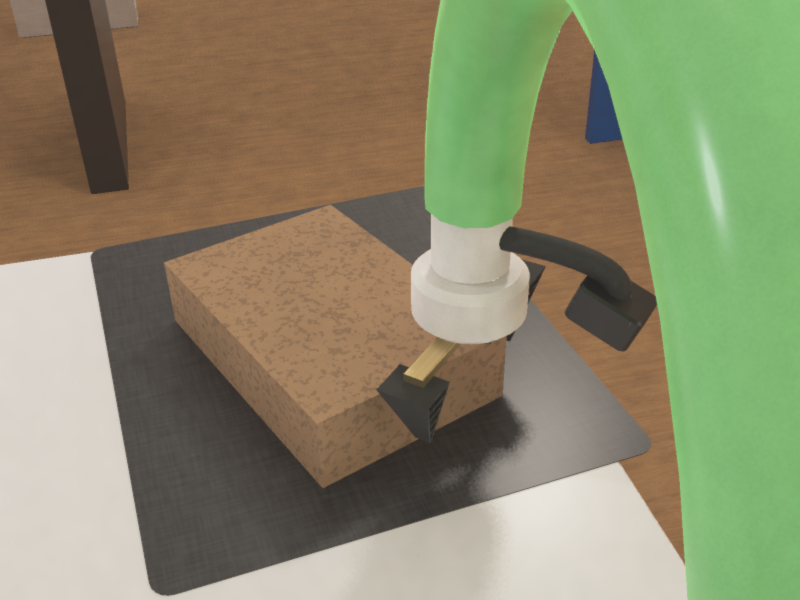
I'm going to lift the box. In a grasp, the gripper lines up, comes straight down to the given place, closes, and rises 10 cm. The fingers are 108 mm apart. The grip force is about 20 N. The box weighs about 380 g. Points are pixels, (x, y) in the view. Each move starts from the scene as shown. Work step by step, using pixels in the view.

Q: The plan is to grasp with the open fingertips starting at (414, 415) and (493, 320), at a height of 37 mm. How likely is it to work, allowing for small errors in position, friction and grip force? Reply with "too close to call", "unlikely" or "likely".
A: Way in: clear.
The fingers overlap it by 14 mm from their tips.
They meet a corner or a slope.
That's too steep for friction to hold.
Answer: unlikely

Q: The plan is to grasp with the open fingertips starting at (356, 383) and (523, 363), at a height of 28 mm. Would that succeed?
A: Way in: a finger hits the box at (355, 360).
Answer: No
